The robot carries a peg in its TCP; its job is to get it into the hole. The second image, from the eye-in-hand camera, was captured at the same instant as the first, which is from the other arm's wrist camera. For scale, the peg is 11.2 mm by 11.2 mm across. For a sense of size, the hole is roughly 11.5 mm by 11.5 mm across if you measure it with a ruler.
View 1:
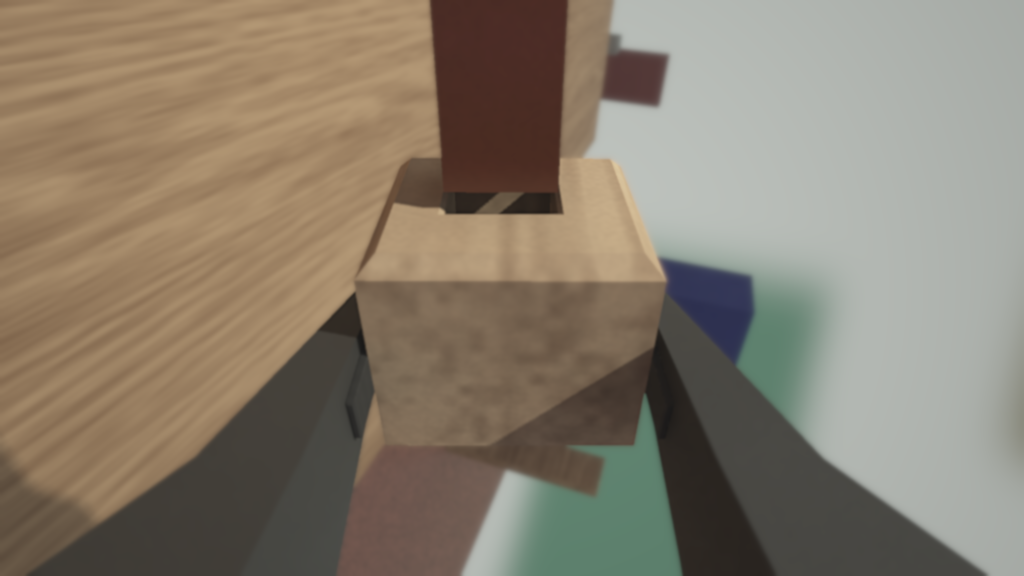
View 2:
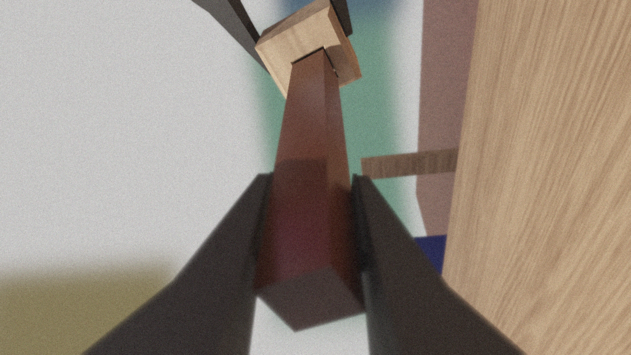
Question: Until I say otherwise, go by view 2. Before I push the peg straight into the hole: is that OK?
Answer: Yes. It's lined up and straight, so push it straight in.
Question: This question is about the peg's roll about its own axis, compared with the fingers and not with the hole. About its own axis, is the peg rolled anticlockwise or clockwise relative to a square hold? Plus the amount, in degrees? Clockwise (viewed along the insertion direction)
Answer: anticlockwise, 29 degrees
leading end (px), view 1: [501, 169]
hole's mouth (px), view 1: [501, 187]
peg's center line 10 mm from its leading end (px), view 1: [500, 71]
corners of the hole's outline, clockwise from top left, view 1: [453, 165], [552, 166], [558, 212], [443, 211]
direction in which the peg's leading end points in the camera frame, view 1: [0.00, 0.82, 0.58]
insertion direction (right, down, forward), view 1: [0.00, 0.82, 0.58]
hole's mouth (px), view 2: [315, 70]
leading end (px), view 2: [315, 72]
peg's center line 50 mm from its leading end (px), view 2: [313, 155]
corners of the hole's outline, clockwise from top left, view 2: [292, 62], [323, 46], [338, 77], [308, 92]
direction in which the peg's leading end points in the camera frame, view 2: [0.01, -0.60, 0.80]
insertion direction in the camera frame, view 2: [0.01, -0.60, 0.80]
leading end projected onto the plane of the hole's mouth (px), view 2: [315, 70]
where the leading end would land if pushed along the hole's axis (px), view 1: [501, 187]
